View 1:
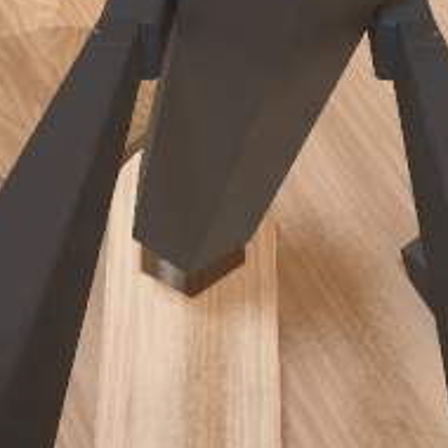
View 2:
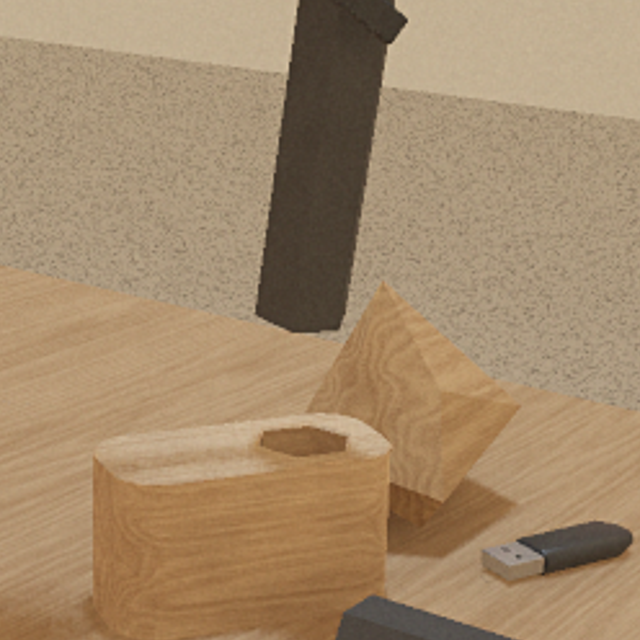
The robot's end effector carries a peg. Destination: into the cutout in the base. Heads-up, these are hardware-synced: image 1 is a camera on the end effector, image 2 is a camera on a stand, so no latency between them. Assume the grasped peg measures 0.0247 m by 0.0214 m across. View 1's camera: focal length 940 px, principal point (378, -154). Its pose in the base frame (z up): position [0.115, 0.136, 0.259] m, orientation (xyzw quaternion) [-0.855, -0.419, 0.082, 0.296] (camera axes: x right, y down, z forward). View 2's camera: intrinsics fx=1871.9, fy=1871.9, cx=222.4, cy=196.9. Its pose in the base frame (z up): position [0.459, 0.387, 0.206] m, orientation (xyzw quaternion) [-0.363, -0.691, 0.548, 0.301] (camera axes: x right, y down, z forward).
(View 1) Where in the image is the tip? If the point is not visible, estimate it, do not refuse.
(194, 204)
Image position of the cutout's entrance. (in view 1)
(193, 234)
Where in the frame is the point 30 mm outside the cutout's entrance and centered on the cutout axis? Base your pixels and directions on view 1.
(184, 196)
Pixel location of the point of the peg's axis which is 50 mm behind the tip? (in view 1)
(233, 95)
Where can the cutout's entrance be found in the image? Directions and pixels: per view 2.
(303, 439)
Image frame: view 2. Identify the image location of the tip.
(300, 314)
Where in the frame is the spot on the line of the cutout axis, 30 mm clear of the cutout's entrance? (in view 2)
(306, 326)
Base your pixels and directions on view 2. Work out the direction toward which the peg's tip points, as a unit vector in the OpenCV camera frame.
[-0.12, 0.93, 0.34]
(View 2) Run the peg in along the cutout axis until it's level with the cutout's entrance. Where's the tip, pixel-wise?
(296, 442)
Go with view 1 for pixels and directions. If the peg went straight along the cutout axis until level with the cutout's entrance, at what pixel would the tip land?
(202, 247)
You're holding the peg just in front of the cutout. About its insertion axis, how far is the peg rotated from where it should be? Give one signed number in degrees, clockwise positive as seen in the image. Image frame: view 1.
+3°
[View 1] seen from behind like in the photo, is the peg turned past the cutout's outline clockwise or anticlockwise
clockwise
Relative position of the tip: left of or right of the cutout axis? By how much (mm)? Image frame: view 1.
right, 2.3 mm
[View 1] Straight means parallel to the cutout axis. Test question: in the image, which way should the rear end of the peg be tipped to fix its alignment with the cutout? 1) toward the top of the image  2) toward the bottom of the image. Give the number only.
2
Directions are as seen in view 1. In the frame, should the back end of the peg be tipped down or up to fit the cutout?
down
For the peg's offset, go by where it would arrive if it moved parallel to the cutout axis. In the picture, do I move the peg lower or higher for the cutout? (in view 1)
Move it higher in the picture.
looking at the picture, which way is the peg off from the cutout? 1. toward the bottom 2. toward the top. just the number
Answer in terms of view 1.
1
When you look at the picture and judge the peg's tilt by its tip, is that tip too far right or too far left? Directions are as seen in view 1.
The tip is too far left.
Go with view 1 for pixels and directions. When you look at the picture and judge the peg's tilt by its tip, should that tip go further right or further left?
The tip should go further right.
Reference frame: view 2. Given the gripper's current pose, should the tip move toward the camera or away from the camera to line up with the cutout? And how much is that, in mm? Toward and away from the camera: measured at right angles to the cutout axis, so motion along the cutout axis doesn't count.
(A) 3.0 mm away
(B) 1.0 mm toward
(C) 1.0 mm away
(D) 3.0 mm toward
A
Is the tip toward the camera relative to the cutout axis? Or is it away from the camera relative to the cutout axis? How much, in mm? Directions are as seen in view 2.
toward, 3.0 mm
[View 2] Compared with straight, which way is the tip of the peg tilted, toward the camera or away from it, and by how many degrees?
Away from the camera, 7°
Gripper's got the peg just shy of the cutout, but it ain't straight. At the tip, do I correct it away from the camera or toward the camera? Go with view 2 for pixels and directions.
Toward
